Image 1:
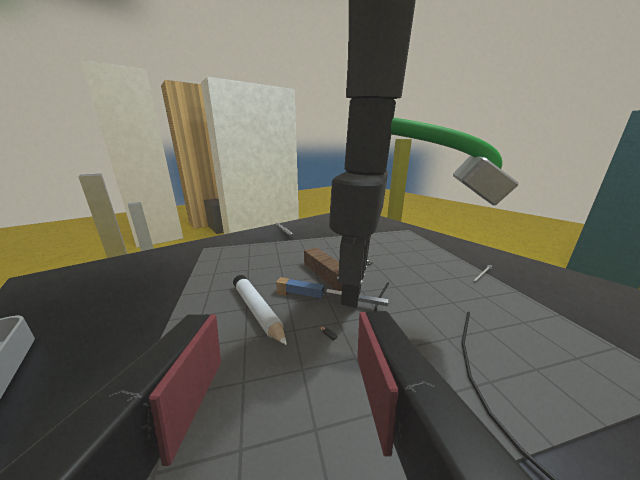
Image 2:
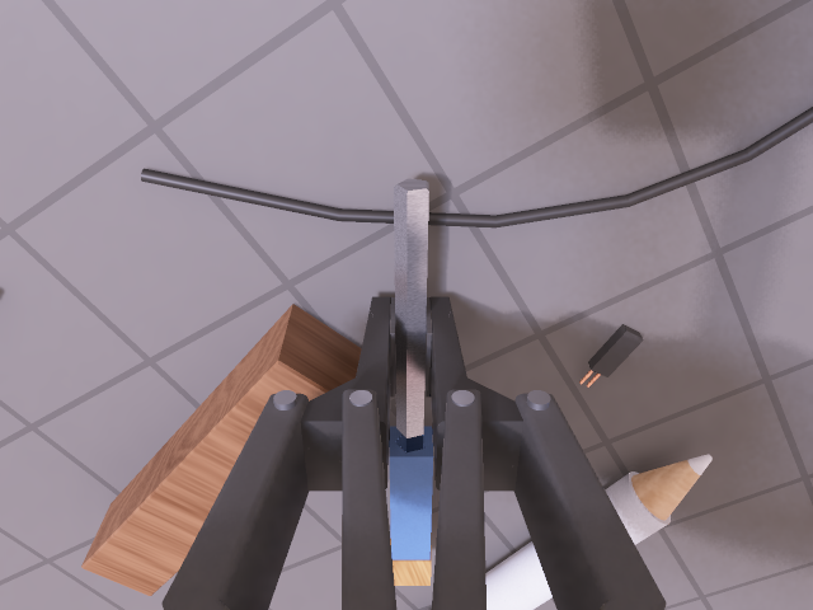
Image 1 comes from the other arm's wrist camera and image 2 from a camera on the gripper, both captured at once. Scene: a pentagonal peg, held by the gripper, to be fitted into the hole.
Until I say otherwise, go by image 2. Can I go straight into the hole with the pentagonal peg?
Yes. It's lined up and straight, so guide it straight in.
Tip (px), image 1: (326, 292)
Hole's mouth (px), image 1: (322, 291)
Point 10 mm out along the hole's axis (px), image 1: (330, 292)
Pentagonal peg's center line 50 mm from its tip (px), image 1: (366, 299)
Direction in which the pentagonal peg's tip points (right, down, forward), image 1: [-0.95, -0.11, 0.28]
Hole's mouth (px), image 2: (411, 441)
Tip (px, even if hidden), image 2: (411, 429)
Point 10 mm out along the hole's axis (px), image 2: (411, 415)
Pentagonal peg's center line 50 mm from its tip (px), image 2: (412, 280)
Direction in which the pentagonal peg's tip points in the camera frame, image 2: [0.00, 0.83, 0.56]
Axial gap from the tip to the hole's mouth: 4.8 mm
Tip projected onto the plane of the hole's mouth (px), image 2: (411, 441)
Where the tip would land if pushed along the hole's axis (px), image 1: (322, 291)

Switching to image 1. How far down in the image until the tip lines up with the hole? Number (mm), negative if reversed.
0.0
